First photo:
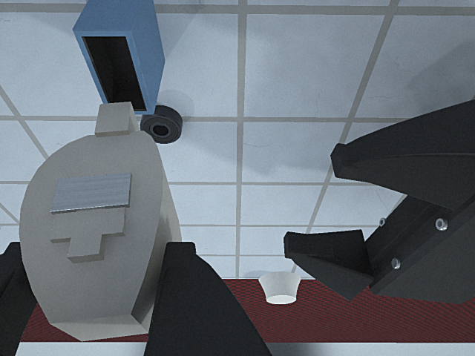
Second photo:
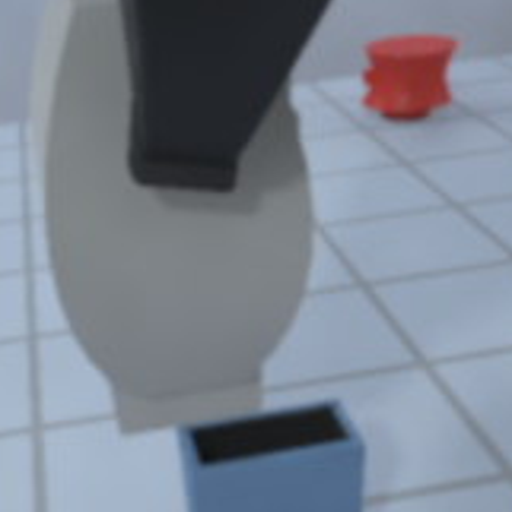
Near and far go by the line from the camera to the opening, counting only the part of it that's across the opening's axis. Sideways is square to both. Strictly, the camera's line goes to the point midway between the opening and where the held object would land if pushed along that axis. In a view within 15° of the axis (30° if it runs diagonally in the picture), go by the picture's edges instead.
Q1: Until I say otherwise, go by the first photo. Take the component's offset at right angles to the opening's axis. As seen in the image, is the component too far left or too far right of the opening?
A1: Too far right
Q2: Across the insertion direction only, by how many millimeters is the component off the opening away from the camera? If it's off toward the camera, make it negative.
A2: +13 mm
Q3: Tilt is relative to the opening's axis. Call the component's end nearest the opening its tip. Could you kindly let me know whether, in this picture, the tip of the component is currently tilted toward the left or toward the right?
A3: The tip is tilted toward the left.
